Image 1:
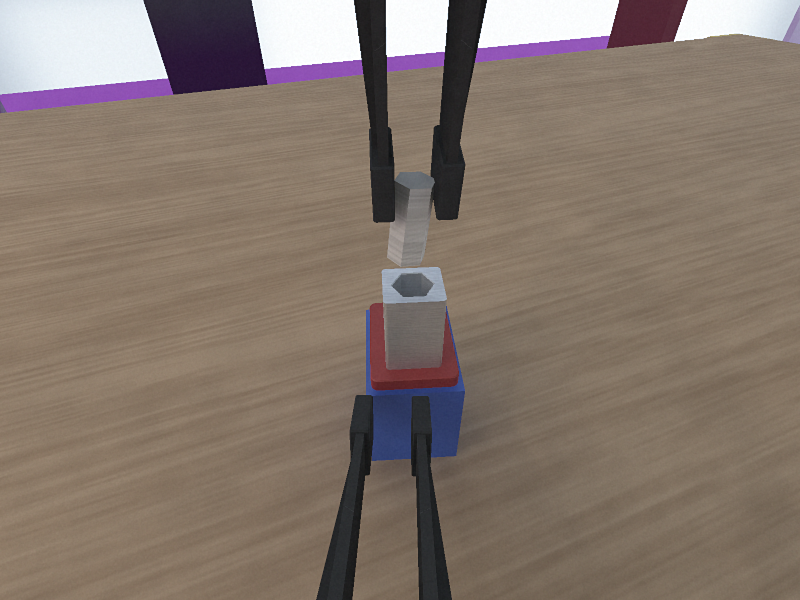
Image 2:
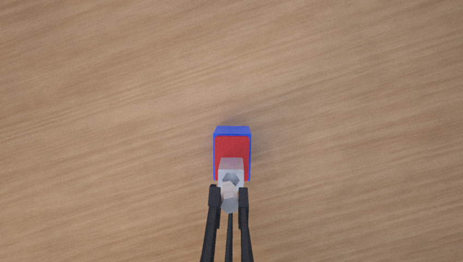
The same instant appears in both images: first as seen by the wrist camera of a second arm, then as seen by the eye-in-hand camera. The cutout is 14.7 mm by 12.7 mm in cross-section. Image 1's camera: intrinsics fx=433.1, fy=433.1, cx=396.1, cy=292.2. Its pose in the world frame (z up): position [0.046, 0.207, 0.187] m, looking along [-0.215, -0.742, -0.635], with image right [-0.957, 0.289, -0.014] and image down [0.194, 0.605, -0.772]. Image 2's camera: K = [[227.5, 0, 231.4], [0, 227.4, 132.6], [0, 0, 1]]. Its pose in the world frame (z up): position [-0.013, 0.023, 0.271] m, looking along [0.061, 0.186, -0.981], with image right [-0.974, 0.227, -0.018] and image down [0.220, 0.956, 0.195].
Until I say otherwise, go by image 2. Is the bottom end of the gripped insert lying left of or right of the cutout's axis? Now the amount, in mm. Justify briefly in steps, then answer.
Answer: Leading end at [227, 188], cutout at [230, 180]
Gap along the axis ≈ 12.6 mm
Pushed straight in, it lands at [227, 181]
Its miss has a component of 3.0 px left
Scale that way ≈ 1.2 px/mm
Offset = 3.0 / 1.2 = 2.5 mm
Final answer: 2.5 mm left
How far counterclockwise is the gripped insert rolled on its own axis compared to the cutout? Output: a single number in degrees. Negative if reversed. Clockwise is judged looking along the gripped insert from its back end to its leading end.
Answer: 11
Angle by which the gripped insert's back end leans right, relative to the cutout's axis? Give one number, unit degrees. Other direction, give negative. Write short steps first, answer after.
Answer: Leading end at [227, 188]
20 mm back along its center line: [229, 200]
If it were straight, that would be at [226, 200]
The difference has a component of 3.0 px right
At about 1.45 px/mm, that's 3.0 / 1.45 = 2.1 mm
Its back end leans asin(2.1 / 20) = 6° that way, so its leading end points left
Final answer: 6
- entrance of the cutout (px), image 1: [412, 284]
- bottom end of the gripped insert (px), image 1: [405, 256]
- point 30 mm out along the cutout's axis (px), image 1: [413, 206]
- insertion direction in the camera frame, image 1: [0.01, 0.77, 0.64]
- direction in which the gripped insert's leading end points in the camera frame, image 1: [-0.09, 0.77, 0.63]
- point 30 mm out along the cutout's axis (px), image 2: [230, 197]
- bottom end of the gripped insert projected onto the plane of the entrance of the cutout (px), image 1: [405, 286]
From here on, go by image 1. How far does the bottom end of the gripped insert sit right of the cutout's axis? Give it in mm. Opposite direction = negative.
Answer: -2.4
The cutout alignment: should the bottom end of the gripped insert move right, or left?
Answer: right
